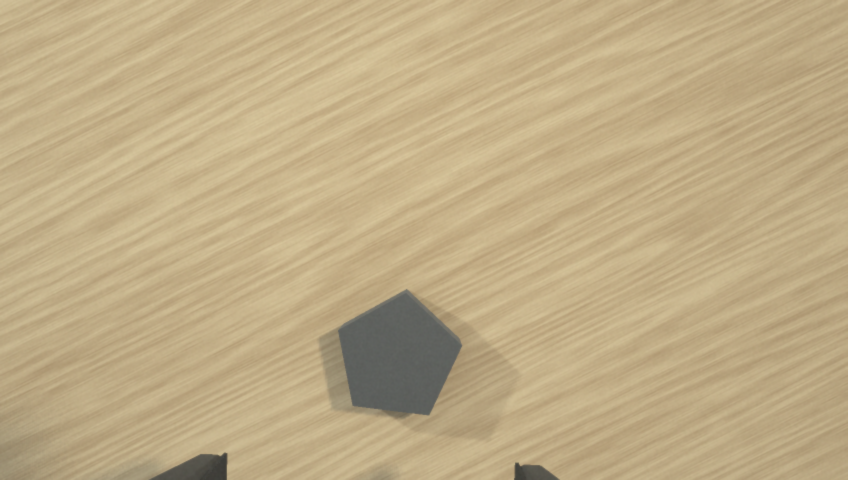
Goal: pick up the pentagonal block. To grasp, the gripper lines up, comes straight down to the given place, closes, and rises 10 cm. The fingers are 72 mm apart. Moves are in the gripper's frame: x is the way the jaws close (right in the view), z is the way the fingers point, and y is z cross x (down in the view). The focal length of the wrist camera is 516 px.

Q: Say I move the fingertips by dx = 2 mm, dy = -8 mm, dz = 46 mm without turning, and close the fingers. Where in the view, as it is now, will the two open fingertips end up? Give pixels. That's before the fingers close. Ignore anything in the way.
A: (283, 385) and (495, 393)

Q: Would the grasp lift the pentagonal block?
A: Yes
